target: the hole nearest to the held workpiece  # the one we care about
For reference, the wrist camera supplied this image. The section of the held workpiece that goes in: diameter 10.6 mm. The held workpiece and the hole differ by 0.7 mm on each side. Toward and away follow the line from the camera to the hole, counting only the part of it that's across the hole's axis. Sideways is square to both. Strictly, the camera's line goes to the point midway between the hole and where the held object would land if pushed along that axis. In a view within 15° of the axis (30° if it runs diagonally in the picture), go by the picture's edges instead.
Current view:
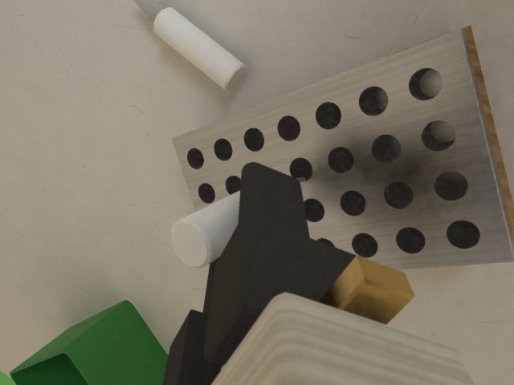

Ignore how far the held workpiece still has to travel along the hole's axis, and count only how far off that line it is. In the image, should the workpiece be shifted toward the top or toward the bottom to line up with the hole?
Toward the top

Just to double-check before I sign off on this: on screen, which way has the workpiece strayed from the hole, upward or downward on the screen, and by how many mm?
Downward, 4.5 mm

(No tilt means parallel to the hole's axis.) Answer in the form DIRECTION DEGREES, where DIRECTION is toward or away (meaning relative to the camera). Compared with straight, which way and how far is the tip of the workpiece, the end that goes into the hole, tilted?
toward 3.0

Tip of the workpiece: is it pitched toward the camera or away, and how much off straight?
Toward, 3.0°
